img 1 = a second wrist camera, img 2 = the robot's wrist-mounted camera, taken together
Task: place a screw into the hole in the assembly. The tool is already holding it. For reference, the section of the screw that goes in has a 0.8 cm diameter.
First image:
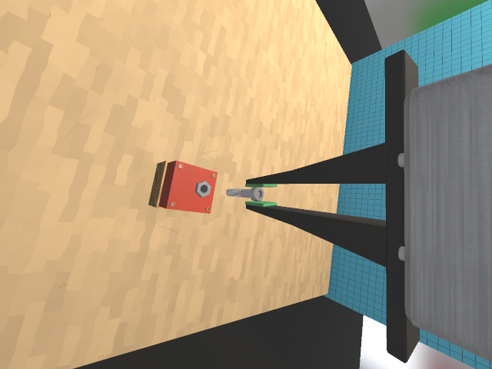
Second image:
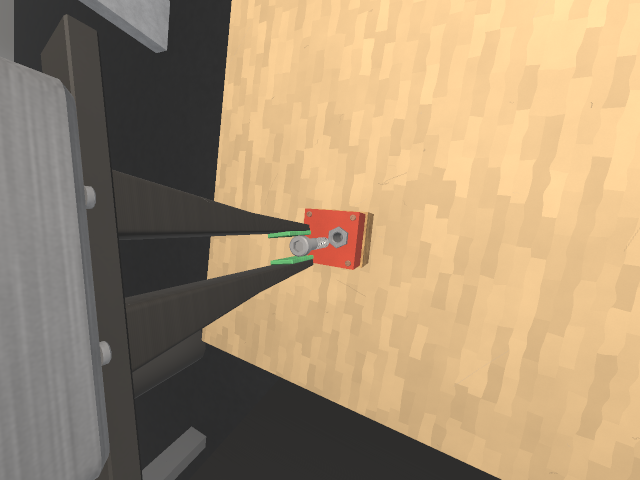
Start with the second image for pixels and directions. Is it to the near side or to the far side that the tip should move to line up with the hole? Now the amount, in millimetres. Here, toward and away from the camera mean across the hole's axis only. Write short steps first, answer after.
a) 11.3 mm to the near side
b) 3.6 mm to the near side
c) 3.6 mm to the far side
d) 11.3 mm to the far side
The second image: tip at (324, 242), hole at (337, 237)
The first image: tip at (228, 192), hole at (204, 189)
Let g be the gap along the axis, d the offset away from the second image's camera, and s the offset downward in the second image
s ≈ 2.6 mm
In the second image it looks 9.9 mm out along the axis: 0.3 g + 0.95 d - 0.02 s = 9.9
In the first image it looks 24.8 mm out along the axis: 0.48 g - 0.87 d + 0.09 s = 24.8
Solving: g = 44.6 mm, d = -3.6 mm
Answer: c

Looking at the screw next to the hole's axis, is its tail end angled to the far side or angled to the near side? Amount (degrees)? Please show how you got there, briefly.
Tip at (324, 242)
30 mm back along its center line: (307, 244)
If it were straight, that would be at (307, 244)
The difference has a component of 0.0 px to the near side
At about 1.43 px/mm, that's 0.0 / 1.43 = 0.0 mm
Its tail end leans asin(0.0 / 30) = 0° that way
Answer: 0°
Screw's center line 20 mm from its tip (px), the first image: (241, 193)
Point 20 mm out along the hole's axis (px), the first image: (213, 189)
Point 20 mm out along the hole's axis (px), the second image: (330, 238)
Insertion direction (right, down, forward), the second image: [0.41, -0.04, 0.91]
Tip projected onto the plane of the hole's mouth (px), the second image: (341, 239)
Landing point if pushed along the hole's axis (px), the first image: (207, 191)
